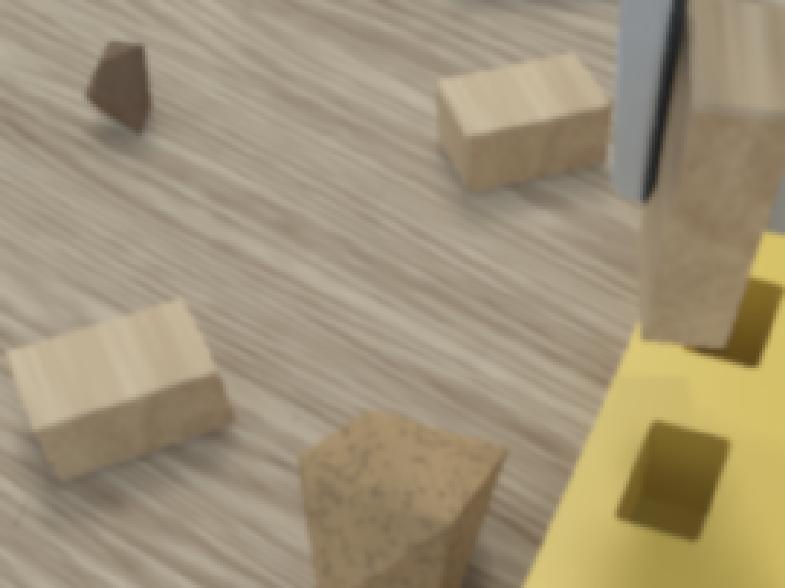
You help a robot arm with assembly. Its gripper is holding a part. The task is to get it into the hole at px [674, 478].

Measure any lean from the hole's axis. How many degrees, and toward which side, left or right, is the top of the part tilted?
4 degrees, right
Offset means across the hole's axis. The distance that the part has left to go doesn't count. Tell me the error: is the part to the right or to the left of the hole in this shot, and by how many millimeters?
To the left, 6 millimeters
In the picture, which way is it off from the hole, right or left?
left
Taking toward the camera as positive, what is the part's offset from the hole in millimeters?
-22 mm
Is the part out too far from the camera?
Yes
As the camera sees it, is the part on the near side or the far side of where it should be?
the far side
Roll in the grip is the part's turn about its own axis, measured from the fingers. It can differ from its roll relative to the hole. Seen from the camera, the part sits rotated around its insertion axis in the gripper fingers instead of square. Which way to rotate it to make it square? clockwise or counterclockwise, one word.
clockwise
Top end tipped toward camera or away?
toward
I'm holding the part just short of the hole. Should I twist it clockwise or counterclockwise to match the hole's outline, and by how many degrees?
Clockwise, 18 degrees.
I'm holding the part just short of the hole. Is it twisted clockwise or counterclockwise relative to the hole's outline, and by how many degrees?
Counterclockwise, 18 degrees.
